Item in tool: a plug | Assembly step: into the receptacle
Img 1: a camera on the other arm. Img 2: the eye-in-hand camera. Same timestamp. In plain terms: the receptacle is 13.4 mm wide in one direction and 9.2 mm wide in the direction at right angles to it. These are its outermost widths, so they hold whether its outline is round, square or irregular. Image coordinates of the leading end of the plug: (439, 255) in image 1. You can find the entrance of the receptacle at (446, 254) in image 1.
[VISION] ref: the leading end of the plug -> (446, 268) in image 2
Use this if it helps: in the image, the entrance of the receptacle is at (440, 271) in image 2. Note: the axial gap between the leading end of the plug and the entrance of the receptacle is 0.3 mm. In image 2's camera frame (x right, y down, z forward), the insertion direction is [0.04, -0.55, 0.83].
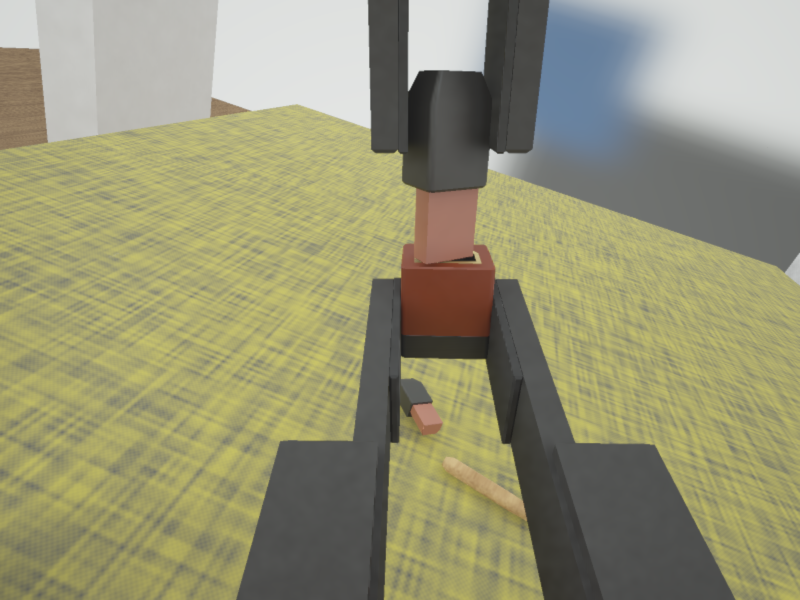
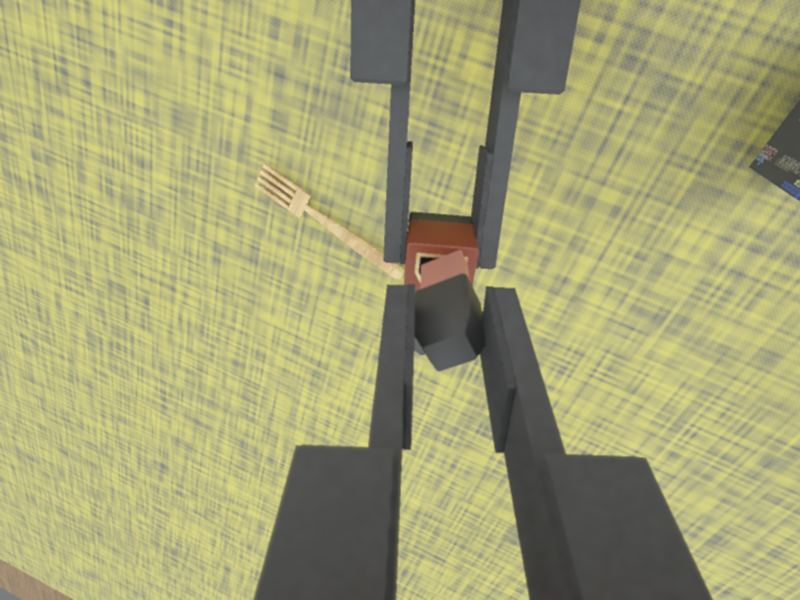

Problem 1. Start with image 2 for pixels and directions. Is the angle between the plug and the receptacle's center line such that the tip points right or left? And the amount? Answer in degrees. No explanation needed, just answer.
right, 1°
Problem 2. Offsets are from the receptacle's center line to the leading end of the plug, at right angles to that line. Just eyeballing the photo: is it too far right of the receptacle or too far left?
It's too far right.
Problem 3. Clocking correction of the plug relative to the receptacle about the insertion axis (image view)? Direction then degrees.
CW 31 deg
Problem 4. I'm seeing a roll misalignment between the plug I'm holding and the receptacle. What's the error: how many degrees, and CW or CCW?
31° CCW
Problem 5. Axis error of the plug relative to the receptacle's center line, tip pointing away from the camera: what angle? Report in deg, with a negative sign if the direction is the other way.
0
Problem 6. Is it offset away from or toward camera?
Toward
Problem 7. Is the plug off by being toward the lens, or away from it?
Toward the lens, 1 mm.
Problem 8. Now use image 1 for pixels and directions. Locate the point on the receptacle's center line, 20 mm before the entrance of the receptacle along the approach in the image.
(450, 169)
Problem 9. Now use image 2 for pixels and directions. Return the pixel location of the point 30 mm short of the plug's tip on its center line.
(449, 328)
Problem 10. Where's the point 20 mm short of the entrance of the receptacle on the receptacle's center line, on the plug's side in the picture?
(442, 308)
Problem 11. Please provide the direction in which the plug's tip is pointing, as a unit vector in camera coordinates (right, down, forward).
[0.06, -0.56, 0.83]
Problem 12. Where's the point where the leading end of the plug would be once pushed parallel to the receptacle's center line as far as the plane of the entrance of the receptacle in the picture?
(446, 268)
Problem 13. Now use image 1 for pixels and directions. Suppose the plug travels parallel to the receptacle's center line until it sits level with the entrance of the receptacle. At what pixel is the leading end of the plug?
(439, 256)
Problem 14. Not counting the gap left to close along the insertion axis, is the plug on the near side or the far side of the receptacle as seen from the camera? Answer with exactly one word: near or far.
near
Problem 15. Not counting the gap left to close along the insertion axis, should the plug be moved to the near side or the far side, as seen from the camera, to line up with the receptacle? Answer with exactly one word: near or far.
far
